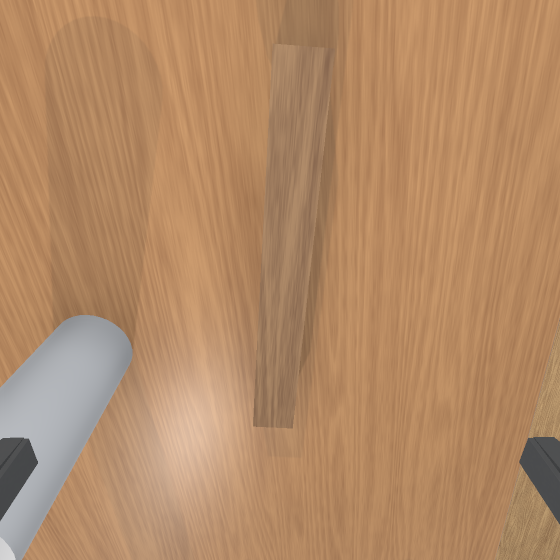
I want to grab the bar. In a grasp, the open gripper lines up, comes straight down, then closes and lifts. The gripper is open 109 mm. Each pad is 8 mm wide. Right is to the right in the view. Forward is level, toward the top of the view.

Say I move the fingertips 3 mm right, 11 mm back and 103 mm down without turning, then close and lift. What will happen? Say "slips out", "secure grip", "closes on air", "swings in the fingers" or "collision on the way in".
closes on air

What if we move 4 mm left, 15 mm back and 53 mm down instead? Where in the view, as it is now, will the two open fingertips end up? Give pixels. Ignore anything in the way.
[117, 358] and [418, 357]

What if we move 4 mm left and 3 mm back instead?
[21, 461] and [501, 460]
